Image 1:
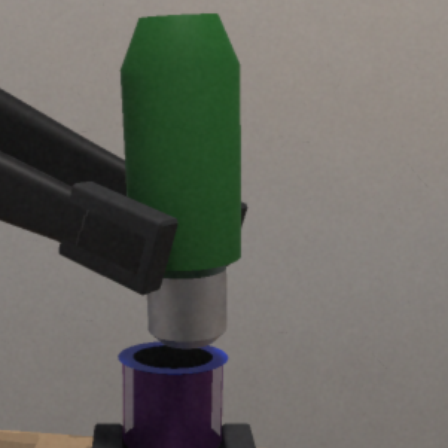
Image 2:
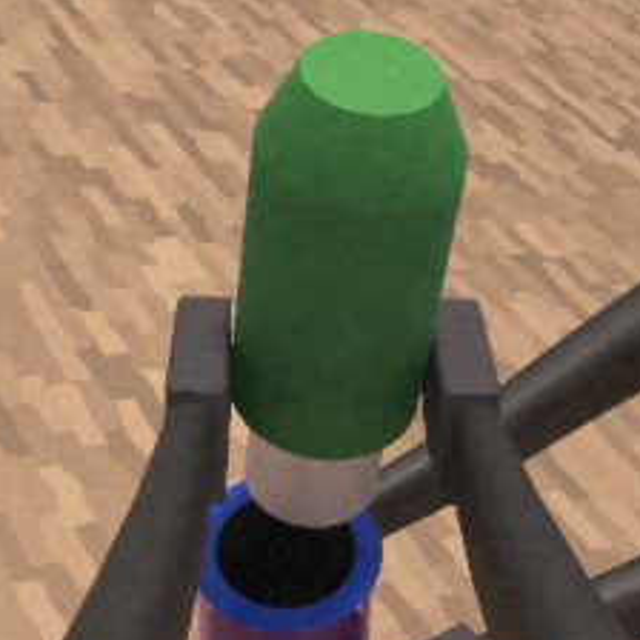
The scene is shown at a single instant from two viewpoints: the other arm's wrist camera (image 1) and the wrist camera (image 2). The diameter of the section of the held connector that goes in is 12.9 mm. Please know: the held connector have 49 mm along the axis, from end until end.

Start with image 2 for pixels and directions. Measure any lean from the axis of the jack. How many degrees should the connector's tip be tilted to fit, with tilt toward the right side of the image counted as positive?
5°
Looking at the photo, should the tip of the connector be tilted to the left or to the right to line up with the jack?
To the right.
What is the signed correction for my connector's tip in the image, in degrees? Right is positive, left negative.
5°
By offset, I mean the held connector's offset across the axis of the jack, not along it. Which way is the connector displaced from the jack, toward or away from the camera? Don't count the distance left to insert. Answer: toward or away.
away
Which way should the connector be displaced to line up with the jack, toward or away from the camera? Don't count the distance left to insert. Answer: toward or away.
toward
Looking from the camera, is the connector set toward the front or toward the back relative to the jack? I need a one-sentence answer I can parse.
It is set toward the back.
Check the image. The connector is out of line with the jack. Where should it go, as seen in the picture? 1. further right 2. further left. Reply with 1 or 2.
2
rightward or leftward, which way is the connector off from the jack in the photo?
rightward
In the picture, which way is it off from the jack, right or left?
right
